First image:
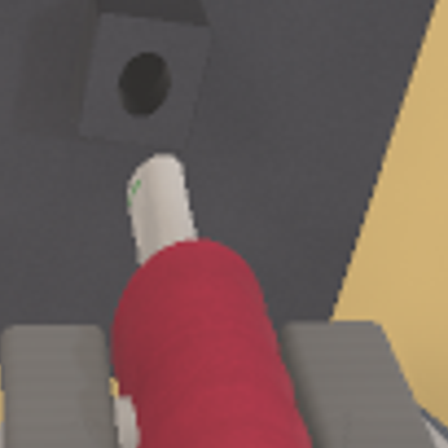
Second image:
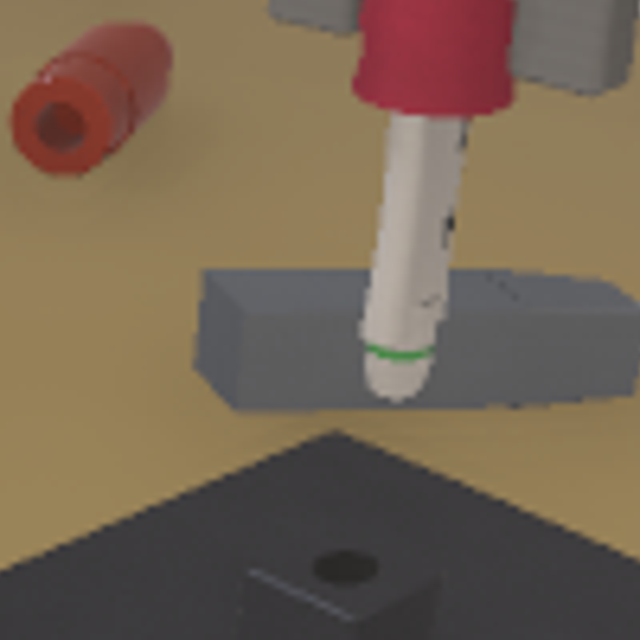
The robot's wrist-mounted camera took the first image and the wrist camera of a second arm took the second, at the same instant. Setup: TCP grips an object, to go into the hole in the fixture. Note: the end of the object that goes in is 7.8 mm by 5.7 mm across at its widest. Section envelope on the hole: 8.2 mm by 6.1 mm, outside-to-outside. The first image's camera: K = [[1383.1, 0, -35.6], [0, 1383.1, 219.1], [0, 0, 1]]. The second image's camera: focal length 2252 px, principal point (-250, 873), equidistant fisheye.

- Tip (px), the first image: (152, 184)
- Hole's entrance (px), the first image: (144, 85)
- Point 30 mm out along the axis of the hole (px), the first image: (176, 212)
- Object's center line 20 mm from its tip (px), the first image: (176, 286)
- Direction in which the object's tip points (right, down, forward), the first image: [0.01, -0.49, 0.87]
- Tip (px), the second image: (394, 387)
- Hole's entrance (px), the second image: (345, 568)
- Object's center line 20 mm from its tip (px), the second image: (422, 183)
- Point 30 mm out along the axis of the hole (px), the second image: (388, 271)
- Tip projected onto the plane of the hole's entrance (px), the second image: (367, 558)
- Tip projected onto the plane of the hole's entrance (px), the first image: (136, 112)
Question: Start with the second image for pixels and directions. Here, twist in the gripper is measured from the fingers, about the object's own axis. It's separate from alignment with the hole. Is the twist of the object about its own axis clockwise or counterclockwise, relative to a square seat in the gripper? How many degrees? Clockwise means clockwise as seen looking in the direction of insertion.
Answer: 0 degrees
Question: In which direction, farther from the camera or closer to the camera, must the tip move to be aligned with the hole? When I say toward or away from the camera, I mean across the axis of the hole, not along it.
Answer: Closer
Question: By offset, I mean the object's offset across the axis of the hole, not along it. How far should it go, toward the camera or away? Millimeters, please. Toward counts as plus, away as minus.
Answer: +2.9 mm
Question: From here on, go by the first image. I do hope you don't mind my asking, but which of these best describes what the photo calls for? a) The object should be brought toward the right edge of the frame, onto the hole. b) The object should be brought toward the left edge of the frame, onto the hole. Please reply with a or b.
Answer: a
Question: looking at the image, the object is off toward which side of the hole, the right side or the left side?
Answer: the left side
